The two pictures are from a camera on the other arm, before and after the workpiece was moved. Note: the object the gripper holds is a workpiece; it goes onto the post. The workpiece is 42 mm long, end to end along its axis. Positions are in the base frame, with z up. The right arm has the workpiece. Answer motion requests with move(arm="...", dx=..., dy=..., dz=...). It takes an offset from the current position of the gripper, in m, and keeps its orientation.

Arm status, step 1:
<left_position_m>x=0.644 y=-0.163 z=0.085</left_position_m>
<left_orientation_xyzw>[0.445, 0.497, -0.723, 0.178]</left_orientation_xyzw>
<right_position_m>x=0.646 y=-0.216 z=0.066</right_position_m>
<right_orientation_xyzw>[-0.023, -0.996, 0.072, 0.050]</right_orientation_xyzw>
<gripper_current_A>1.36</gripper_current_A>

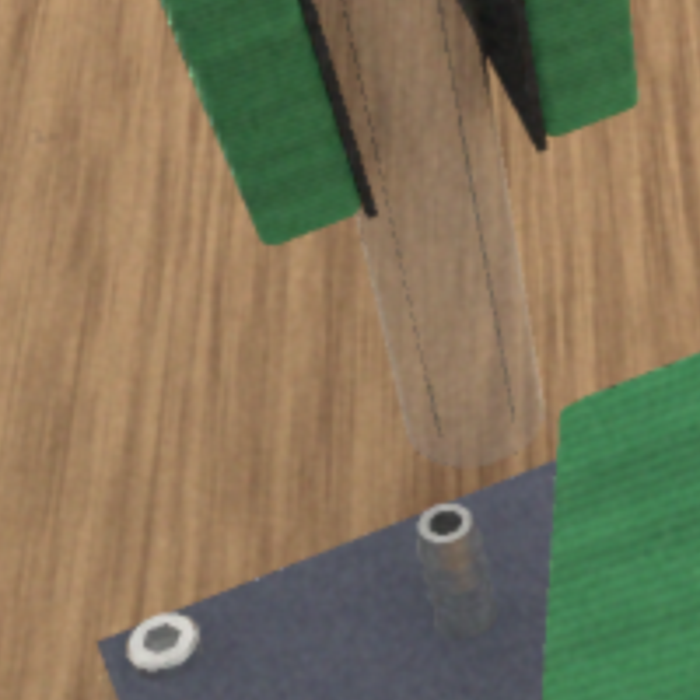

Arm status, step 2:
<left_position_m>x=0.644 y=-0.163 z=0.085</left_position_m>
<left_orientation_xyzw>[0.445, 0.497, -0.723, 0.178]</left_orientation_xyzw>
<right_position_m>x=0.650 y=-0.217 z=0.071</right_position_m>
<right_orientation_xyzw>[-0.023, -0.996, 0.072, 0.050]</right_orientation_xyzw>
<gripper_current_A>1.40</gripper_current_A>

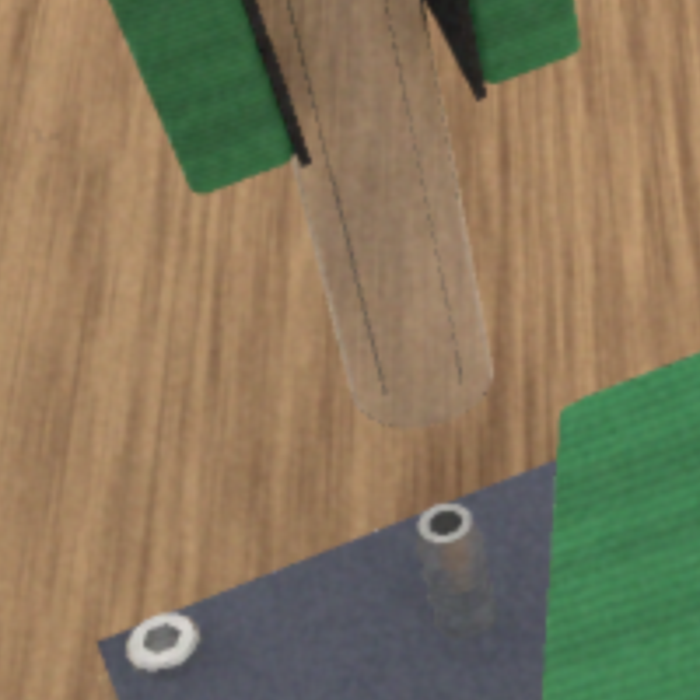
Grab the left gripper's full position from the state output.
x=0.644 y=-0.163 z=0.085
